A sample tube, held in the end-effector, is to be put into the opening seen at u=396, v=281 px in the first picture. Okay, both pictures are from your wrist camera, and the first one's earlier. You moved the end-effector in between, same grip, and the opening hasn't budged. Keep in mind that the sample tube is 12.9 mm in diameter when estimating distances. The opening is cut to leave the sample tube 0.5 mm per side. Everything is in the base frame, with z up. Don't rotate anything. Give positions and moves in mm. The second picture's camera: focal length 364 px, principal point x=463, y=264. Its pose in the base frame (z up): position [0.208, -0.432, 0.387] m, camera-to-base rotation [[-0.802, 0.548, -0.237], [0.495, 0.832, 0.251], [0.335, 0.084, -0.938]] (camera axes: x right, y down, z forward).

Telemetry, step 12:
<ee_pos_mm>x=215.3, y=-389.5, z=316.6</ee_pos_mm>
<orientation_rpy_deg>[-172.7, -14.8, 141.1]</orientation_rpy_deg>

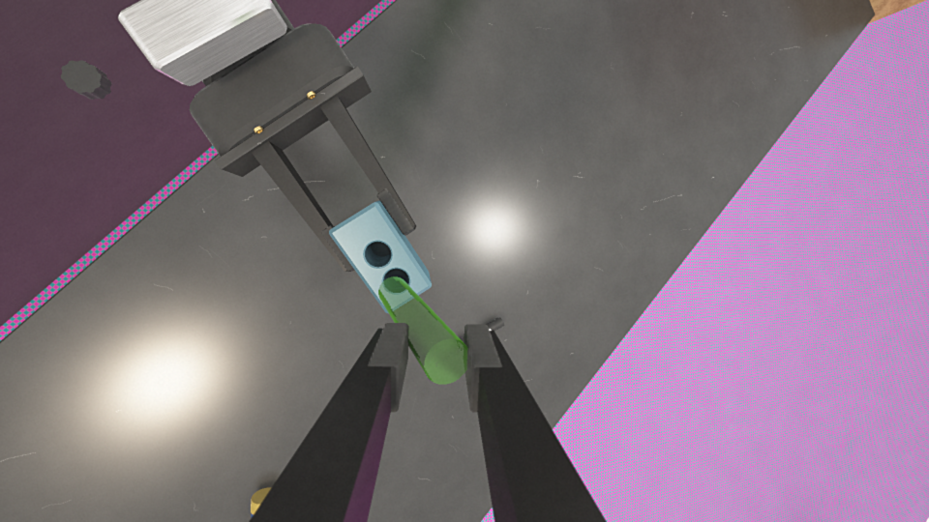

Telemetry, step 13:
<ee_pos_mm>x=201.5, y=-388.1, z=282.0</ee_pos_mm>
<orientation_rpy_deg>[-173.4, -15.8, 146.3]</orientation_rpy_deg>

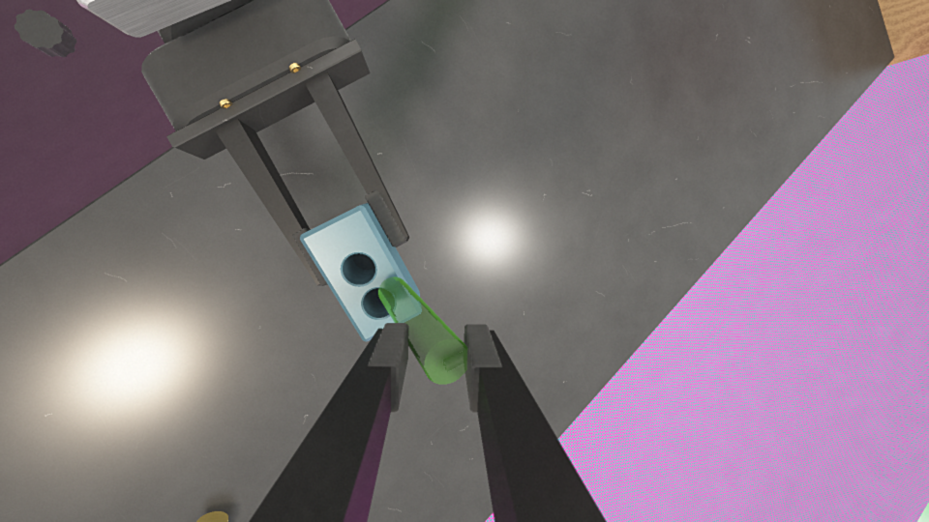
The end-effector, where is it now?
x=201.5, y=-388.1, z=282.0

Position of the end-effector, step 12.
x=215.3, y=-389.5, z=316.6
